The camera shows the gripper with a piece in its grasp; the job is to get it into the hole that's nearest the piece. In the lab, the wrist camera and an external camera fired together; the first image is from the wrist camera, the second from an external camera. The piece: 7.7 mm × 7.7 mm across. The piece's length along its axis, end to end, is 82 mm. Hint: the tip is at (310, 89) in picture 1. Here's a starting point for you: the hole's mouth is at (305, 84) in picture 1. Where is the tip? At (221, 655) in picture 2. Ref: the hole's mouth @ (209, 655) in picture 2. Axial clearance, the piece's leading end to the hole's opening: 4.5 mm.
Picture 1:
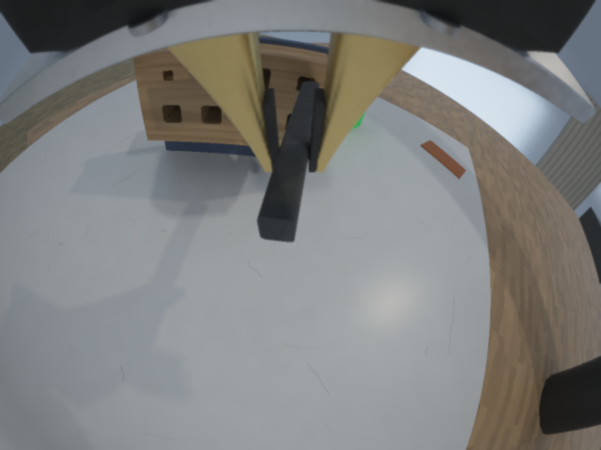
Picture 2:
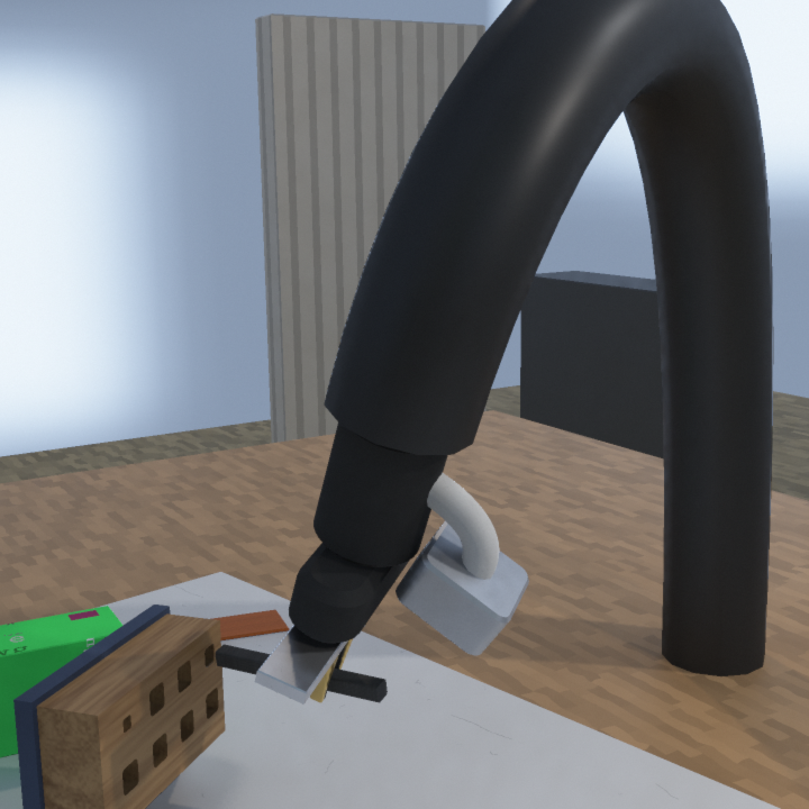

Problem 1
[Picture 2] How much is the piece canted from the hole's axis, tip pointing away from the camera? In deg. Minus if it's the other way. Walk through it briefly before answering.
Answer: If it were straight, the piece would be seen about 64° from end-on
It's seen about 56° from end-on
Its back end leans 64 - 56 = 8° toward the camera, so its tip points away from the camera
So: +8
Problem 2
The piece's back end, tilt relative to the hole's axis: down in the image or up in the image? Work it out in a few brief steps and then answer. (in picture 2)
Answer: Tip at (221, 655)
50 mm back along its center line: (316, 676)
If it were straight, that would be at (324, 668)
The difference has a component of 8.5 px down in the image
At about 2.39 px/mm, that's 8.5 / 2.39 = 3.6 mm
Its back end leans asin(3.6 / 50) = 4° that way, so its tip points up in the image
So: down
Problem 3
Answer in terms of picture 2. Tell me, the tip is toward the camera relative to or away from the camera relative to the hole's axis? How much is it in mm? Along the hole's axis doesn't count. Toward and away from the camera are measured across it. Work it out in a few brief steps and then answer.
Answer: Picture 2: tip at (221, 655), hole at (209, 655)
Picture 1: tip at (310, 89), hole at (305, 84)
Let g be the gap along the axis, d the offset away from picture 2's camera, and s the offset downward in picture 2
s ≈ -0.8 mm
In picture 2 it looks 4.9 mm out along the axis: 0.89 g + 0.45 d = 4.9
In picture 1 it looks 2.0 mm across the axis (right is positive): 0.68 d - 0.73 s = 2.0
Solving: g = 4.5 mm, d = 2.1 mm
So: 2.1 mm away
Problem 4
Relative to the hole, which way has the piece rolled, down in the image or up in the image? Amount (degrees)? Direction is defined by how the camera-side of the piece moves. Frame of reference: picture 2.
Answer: 11° down
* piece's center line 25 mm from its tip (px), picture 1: (305, 110)
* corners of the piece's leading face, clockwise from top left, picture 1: (302, 81), (319, 82), (318, 97), (302, 95)
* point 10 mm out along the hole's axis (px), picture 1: (306, 92)
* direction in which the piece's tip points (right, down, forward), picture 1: [0.14, -0.78, 0.61]
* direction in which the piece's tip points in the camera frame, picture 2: [-0.88, -0.08, 0.47]
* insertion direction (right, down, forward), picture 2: [-0.95, -0.05, 0.32]
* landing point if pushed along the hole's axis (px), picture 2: (212, 654)
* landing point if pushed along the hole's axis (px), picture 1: (309, 85)
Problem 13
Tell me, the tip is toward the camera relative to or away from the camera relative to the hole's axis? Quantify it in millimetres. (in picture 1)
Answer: 0.9 mm away
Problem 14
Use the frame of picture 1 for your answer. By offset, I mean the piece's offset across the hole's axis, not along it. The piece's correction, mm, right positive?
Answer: -2.0 mm
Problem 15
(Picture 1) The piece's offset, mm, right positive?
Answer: 2.0 mm
